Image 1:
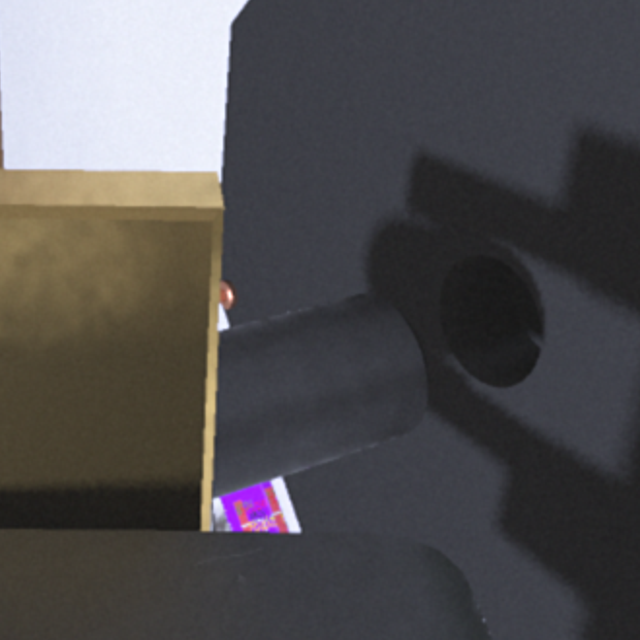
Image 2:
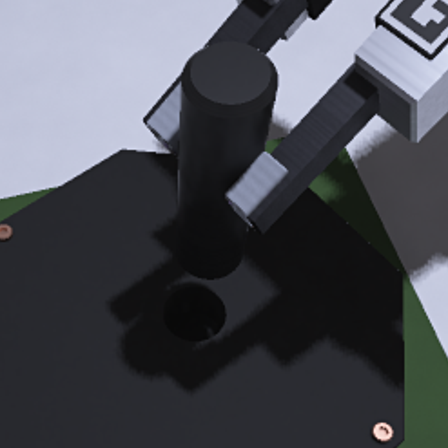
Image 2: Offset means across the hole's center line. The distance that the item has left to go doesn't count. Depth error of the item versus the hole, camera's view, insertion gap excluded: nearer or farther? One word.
farther
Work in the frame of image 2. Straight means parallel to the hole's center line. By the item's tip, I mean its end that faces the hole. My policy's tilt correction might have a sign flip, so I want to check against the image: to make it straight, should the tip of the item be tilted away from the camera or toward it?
The tip should be tilted toward the camera.
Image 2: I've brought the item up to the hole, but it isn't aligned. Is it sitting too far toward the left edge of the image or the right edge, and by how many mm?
The right edge, 3 mm
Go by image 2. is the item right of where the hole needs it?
yes
